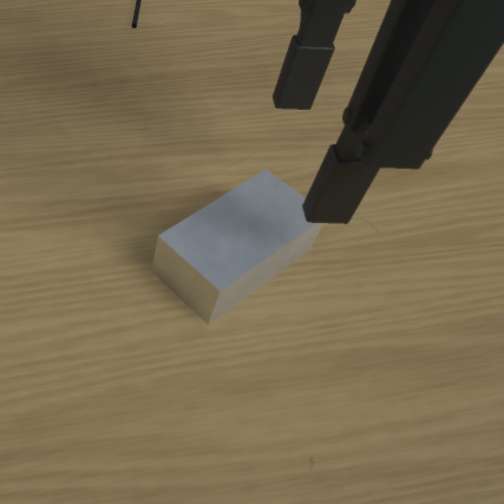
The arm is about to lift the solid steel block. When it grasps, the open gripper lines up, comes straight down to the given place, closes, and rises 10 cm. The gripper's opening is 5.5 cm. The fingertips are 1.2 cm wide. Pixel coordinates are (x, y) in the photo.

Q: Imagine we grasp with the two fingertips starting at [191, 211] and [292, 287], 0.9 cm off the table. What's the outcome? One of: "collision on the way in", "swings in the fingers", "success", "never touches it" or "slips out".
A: success
